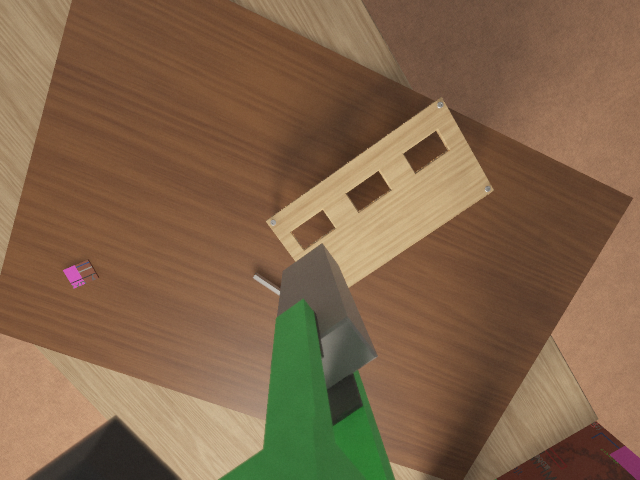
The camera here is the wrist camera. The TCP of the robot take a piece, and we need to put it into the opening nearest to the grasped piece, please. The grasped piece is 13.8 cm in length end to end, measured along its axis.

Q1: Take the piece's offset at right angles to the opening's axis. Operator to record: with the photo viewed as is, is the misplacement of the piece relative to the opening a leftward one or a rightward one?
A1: Leftward

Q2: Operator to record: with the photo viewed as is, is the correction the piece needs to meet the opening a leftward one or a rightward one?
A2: Rightward

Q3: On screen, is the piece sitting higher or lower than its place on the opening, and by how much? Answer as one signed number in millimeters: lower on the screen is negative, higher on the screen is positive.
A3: -15.9 mm

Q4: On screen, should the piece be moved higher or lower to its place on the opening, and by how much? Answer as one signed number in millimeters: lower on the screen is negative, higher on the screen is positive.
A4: +15.9 mm

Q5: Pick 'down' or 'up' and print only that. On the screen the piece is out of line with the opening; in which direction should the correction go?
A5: up
